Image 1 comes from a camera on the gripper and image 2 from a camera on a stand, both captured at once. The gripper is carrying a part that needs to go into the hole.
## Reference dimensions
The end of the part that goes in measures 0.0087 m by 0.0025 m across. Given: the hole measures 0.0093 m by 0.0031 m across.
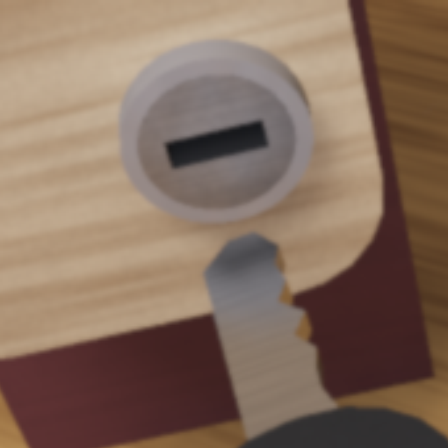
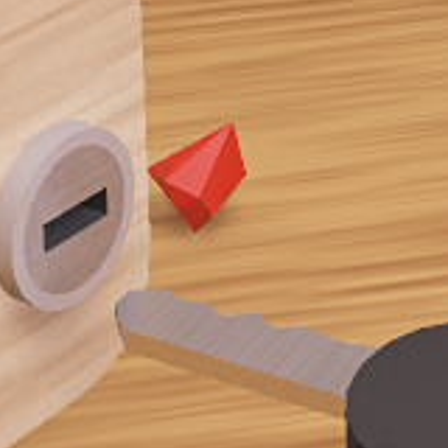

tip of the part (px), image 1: x=244, y=246
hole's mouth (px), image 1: x=216, y=144
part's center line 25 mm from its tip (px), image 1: x=299, y=429
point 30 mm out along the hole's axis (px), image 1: x=240, y=370
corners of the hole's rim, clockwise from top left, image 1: x=163, y=142, x=262, y=118, x=269, y=146, x=172, y=169
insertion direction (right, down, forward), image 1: [-0.08, -0.79, 0.60]
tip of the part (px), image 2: x=122, y=308
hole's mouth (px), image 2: x=75, y=219
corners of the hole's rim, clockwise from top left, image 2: x=42, y=225, x=106, y=186, x=107, y=214, x=43, y=254
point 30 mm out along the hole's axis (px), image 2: x=339, y=316
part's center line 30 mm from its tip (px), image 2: x=409, y=395
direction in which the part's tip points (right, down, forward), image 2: [-0.85, -0.18, 0.50]
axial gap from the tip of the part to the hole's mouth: 5.1 mm
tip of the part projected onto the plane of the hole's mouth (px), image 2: x=82, y=292
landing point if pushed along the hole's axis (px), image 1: x=240, y=212
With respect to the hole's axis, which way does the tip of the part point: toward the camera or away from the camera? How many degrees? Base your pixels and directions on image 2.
toward, 5 degrees
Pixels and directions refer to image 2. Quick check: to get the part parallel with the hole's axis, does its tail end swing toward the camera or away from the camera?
toward
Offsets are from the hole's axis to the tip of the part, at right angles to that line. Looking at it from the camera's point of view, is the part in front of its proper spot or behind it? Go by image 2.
behind
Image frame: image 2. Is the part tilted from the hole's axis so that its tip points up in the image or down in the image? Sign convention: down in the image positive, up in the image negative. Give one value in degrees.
4
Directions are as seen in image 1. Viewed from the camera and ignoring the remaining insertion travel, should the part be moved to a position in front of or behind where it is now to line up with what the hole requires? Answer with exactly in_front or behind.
in_front
